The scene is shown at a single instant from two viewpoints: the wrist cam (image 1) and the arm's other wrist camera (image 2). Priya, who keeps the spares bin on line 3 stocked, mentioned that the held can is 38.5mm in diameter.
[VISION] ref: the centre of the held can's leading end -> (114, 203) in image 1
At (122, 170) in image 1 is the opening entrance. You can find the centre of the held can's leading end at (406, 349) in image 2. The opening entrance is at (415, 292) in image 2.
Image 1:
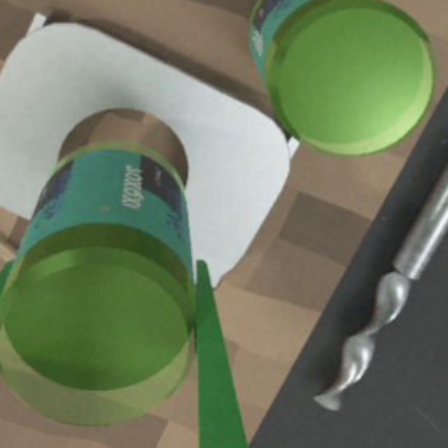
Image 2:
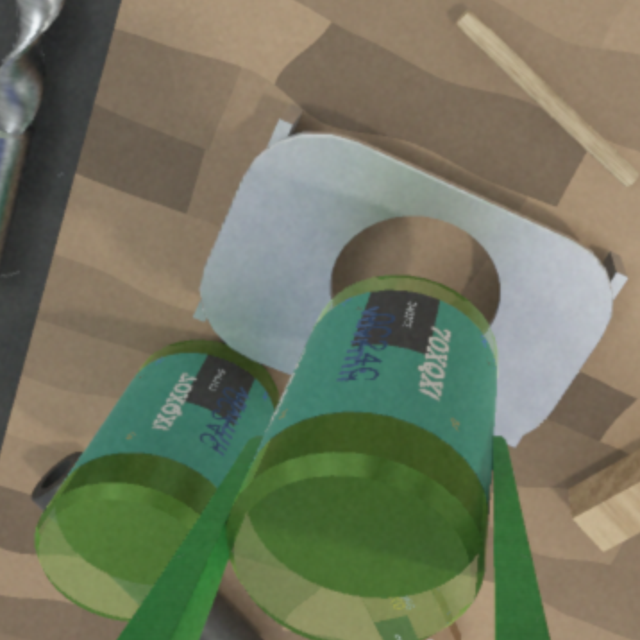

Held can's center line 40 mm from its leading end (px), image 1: (99, 316)
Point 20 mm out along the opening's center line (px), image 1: (114, 207)
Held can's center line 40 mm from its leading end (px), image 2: (363, 520)
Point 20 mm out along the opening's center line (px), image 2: (406, 348)
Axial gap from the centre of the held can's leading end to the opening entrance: 19.5 mm
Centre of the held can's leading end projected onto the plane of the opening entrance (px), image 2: (415, 294)
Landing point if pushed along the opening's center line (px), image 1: (123, 168)

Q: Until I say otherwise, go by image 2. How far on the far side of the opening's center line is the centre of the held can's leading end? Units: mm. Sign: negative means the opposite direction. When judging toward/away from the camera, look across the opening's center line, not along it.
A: 0.6
